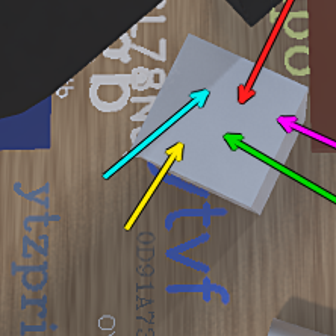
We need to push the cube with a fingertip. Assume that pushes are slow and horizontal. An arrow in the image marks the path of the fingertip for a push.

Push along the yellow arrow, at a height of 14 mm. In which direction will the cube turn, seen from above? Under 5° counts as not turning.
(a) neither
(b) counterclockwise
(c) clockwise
c
